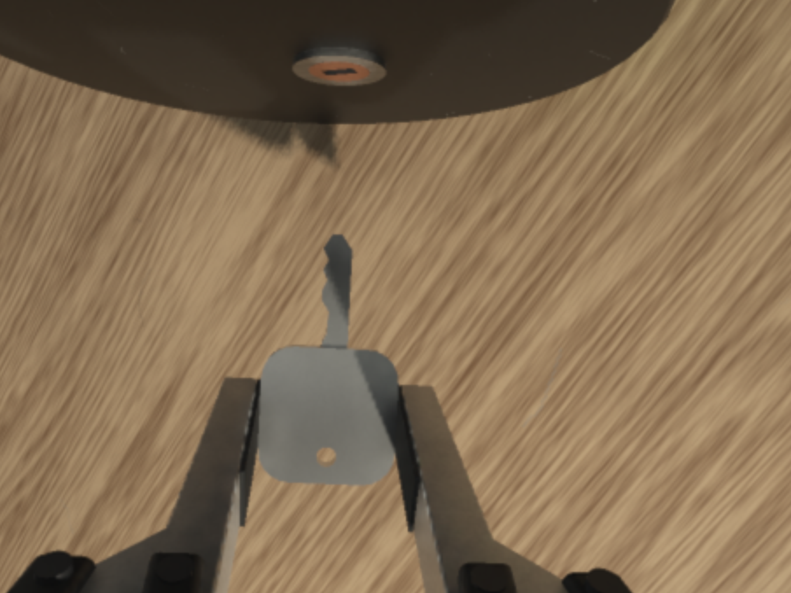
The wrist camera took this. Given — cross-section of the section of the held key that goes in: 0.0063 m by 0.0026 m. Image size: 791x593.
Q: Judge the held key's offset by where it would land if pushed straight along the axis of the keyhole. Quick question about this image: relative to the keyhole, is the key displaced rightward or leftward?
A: It's displaced rightward.
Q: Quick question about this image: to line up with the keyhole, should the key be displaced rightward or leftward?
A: It should be displaced leftward.
